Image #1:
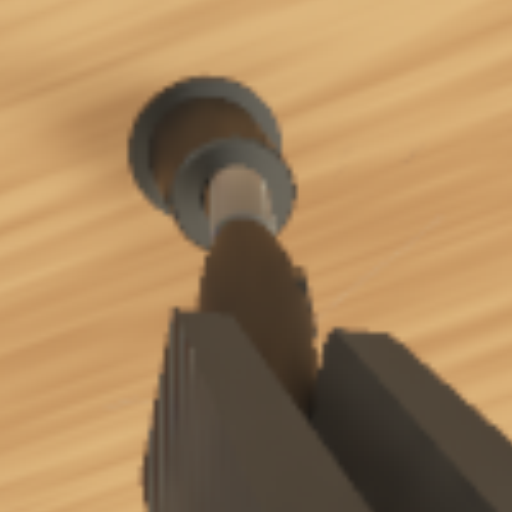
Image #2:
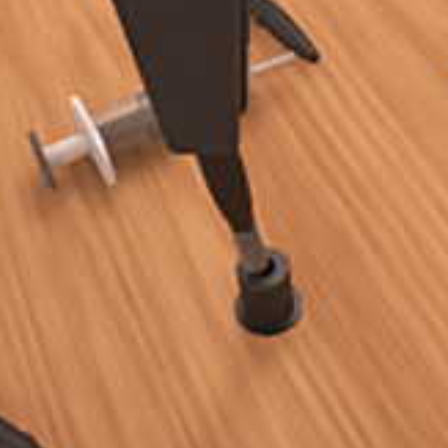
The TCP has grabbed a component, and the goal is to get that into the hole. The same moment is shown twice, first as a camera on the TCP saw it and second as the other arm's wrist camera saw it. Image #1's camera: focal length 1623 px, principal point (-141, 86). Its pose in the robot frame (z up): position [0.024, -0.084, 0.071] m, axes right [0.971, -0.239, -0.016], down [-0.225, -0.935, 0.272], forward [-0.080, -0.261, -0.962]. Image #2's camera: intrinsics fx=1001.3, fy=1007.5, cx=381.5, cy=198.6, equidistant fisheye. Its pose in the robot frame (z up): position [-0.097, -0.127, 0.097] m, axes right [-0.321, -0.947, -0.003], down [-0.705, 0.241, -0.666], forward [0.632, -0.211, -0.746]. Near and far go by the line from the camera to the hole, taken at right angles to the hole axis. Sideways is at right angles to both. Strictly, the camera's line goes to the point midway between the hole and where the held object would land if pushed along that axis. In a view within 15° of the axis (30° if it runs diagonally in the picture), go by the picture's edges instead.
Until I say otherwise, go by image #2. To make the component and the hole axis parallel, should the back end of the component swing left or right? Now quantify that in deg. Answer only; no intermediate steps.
Right, 5°

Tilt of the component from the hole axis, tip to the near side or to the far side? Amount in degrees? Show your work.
Tip at (255, 261)
30 mm back along its center line: (230, 191)
If it were straight, that would be at (241, 170)
The difference has a component of 17.8 px to the near side
At about 3.59 px/mm, that's 17.8 / 3.59 = 5.0 mm
Its back end leans asin(5.0 / 30) = 10° that way, so its tip points to the far side
Answer: Far side, 10°

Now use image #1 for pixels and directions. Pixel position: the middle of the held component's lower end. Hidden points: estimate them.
(237, 194)

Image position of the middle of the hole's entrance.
(233, 197)

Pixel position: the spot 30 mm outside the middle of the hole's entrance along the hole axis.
(308, 321)

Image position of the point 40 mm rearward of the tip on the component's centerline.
(255, 332)

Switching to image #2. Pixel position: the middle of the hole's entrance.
(262, 267)

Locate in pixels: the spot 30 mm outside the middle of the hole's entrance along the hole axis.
(248, 177)

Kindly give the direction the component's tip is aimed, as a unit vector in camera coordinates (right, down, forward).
[0.06, 0.52, 0.85]

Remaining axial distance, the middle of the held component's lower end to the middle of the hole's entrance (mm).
2.4 mm

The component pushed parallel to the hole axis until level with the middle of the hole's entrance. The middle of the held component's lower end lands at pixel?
(256, 268)

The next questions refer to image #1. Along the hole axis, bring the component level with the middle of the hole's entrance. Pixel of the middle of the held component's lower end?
(232, 186)

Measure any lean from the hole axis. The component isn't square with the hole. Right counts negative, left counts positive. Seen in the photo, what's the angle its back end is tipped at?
6°

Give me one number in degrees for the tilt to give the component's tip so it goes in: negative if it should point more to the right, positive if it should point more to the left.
+6°
